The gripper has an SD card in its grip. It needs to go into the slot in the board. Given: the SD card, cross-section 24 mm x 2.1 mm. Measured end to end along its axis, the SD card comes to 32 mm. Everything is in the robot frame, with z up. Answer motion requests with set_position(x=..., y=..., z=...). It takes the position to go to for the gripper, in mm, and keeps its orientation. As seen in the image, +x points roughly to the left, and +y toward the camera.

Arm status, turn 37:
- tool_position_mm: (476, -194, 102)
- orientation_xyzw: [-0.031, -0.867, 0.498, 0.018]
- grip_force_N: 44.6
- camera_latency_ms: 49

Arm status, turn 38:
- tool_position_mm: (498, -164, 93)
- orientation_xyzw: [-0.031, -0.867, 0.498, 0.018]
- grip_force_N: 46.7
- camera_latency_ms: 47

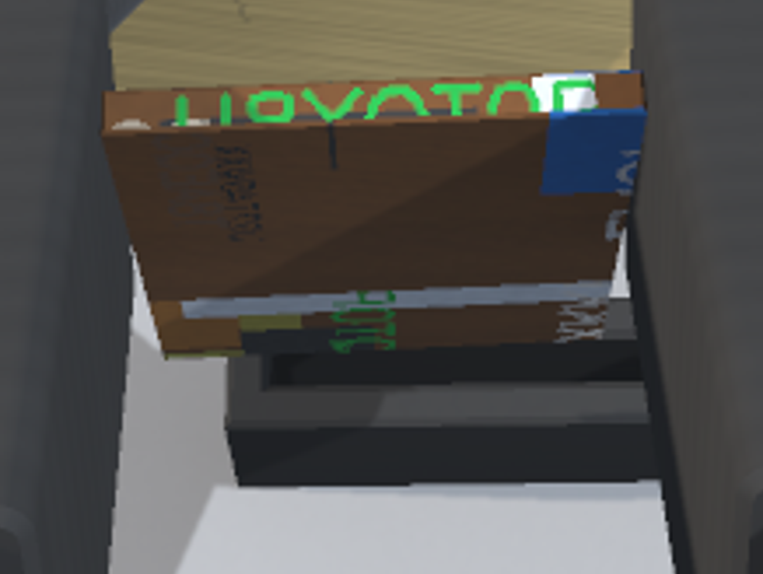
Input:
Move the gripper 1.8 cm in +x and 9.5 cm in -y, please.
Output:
set_position(x=516, y=-259, z=93)
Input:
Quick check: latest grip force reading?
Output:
46.7 N
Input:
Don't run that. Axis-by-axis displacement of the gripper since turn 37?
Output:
(22, 30, -9)
